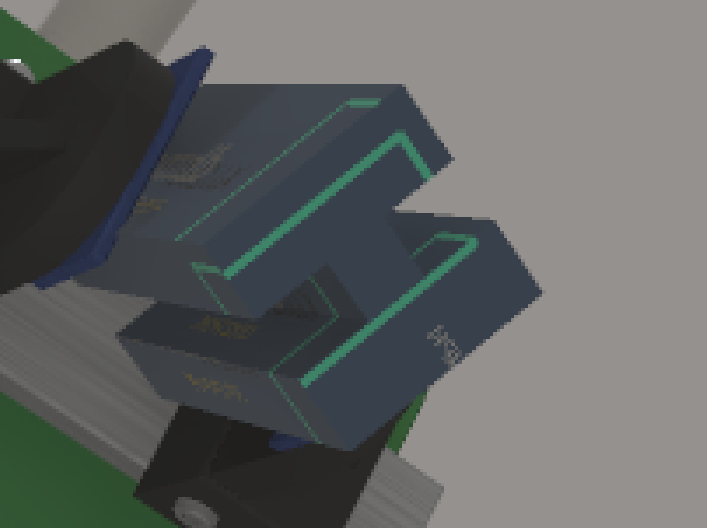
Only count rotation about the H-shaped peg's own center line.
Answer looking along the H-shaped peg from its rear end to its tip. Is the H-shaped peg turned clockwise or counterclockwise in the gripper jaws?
counterclockwise
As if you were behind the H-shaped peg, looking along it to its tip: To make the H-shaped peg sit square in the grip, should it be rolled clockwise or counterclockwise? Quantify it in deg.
clockwise, 19 deg
